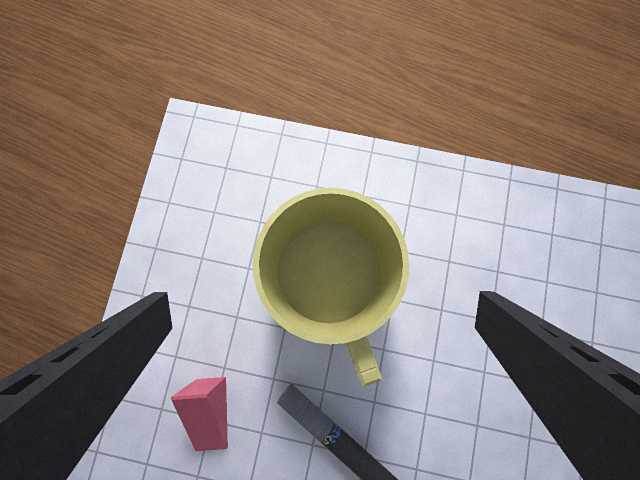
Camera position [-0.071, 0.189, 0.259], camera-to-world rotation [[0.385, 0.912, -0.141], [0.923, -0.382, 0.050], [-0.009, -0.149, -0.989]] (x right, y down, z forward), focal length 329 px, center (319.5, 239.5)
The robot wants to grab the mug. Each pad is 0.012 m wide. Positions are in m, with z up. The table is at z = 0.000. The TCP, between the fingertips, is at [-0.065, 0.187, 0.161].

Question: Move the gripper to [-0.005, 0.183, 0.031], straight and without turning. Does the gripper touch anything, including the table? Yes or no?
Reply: No

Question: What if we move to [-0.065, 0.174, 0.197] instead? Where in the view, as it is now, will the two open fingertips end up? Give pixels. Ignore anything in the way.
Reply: [6, 352] and [504, 351]

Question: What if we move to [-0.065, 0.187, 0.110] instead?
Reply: [222, 305] and [424, 304]
